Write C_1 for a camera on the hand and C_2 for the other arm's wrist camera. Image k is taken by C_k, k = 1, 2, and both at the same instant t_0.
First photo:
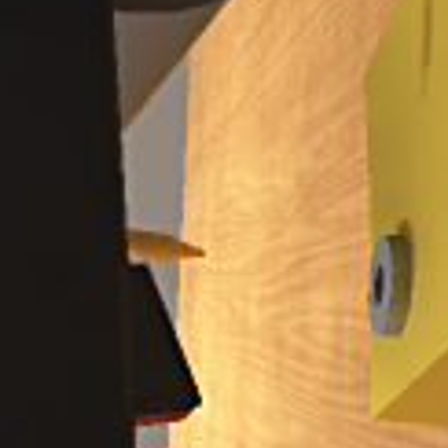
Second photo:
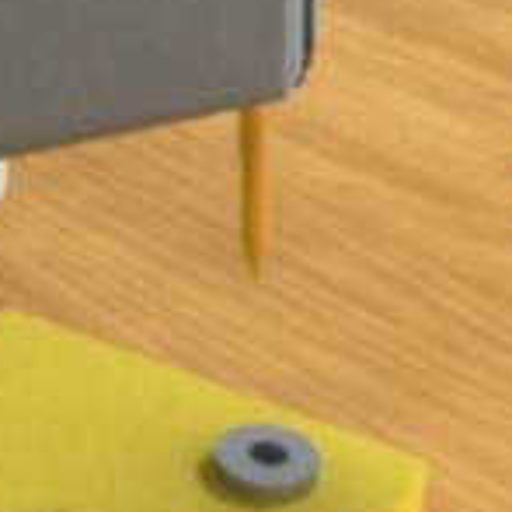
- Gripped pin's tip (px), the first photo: [205, 254]
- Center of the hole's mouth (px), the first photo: [379, 284]
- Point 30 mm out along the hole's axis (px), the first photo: [127, 267]
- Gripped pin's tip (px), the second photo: [255, 281]
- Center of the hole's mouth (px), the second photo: [267, 453]
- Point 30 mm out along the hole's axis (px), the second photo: [295, 212]
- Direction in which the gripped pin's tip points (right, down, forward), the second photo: [0.03, 0.92, 0.38]
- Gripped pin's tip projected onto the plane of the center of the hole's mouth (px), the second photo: [237, 448]
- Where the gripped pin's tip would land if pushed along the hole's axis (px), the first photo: [385, 266]
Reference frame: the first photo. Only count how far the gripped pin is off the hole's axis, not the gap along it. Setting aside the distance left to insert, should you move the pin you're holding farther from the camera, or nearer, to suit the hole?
Farther
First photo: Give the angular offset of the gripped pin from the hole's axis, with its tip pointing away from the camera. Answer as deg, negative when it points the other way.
4
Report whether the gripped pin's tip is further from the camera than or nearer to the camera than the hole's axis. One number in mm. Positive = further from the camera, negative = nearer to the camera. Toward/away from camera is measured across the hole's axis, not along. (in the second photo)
0
